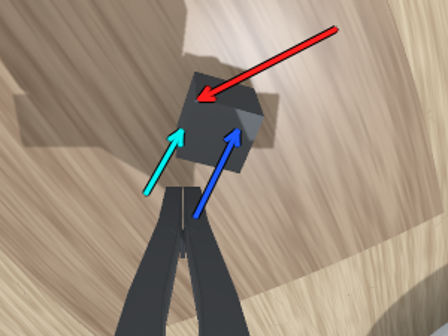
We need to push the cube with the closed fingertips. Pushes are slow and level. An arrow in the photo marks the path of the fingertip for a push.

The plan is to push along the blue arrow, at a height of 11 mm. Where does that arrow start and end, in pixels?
From [195, 216] to [237, 131]

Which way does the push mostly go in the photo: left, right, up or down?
up

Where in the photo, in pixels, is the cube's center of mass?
[217, 121]

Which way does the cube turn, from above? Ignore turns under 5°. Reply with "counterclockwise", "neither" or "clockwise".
counterclockwise
